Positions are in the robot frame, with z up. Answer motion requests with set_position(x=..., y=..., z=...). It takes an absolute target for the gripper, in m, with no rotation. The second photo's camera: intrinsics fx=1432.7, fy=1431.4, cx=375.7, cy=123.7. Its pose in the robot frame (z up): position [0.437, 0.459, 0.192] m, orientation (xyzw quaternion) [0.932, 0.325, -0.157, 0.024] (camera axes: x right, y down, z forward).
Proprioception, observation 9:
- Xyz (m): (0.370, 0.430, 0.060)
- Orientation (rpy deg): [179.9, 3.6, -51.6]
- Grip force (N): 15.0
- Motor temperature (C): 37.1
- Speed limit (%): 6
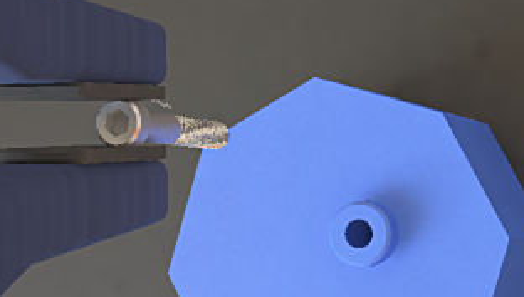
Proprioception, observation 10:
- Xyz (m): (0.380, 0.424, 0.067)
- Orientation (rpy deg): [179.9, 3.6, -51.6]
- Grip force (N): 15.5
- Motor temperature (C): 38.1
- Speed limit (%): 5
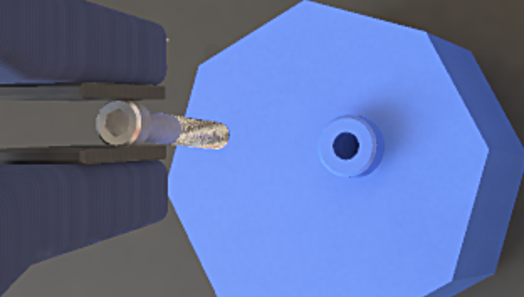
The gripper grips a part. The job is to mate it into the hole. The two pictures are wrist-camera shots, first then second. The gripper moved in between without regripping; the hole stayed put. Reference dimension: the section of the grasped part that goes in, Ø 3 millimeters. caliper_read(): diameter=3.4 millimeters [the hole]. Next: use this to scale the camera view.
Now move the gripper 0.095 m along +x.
set_position(x=0.475, y=0.424, z=0.067)
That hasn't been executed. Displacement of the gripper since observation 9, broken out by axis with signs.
(0.010, -0.006, 0.007)
